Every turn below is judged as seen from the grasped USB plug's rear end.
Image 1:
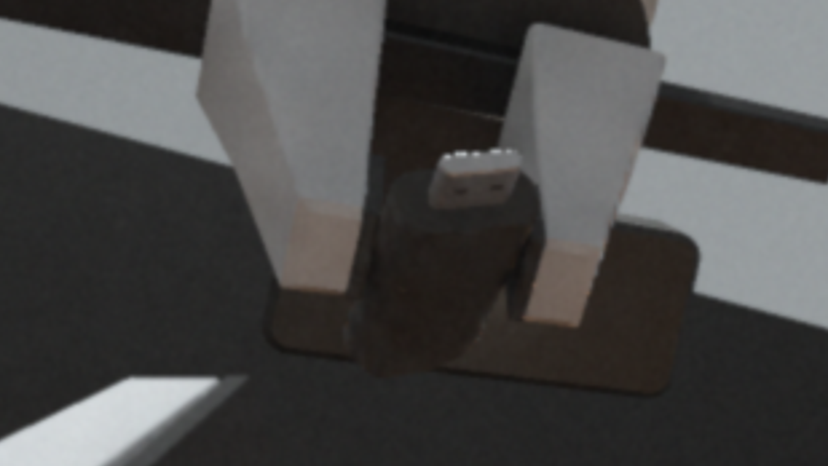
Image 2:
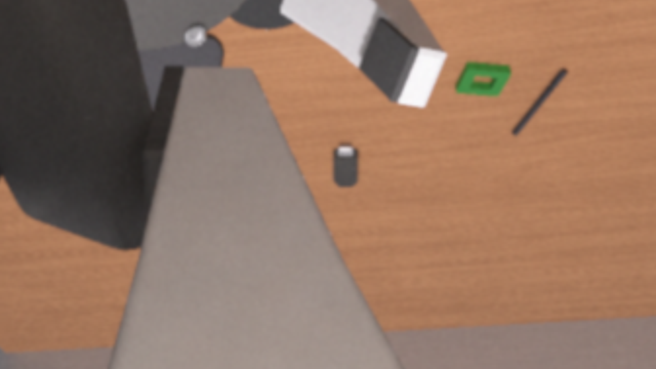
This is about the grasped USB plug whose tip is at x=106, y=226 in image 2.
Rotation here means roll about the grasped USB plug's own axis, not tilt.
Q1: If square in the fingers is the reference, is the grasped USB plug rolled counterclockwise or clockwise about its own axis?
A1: clockwise
